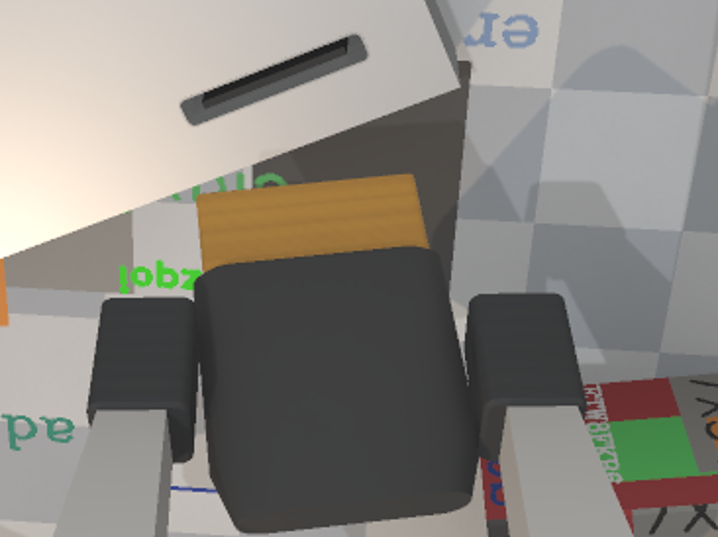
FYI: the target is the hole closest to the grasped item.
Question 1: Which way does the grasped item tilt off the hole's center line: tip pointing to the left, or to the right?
left
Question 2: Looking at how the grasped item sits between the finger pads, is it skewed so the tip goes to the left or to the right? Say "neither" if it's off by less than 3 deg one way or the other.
left
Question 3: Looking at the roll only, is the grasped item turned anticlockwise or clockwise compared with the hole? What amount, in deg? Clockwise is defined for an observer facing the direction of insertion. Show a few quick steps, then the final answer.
Across its tip, its midline runs from (196, 201) to (413, 180)
Matched to the hole, that would run from (207, 224) to (407, 156)
So it's rolled about 24° clockwise
Answer: clockwise, 24 deg
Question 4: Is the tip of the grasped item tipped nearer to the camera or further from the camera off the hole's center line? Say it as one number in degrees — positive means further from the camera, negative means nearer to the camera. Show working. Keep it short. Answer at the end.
Tip at (305, 191)
30 mm back along its center line: (337, 407)
If it were straight, that would be at (289, 321)
The difference has a component of 99.2 px further from the camera
At about 7.41 px/mm, that's 99.2 / 7.41 = 13.4 mm
Its tail end leans asin(13.4 / 30) = 27° that way, so its tip points nearer to the camera
Answer: -27
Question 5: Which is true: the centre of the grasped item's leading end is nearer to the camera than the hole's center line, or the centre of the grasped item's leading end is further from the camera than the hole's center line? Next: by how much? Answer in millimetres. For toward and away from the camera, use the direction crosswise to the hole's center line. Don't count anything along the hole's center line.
further, 4.3 mm
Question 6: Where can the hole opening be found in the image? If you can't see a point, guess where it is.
(272, 80)
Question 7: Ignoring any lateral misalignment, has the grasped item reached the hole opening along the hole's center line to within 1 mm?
no
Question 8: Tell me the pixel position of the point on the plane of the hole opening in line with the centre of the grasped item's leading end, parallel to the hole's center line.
(314, 115)
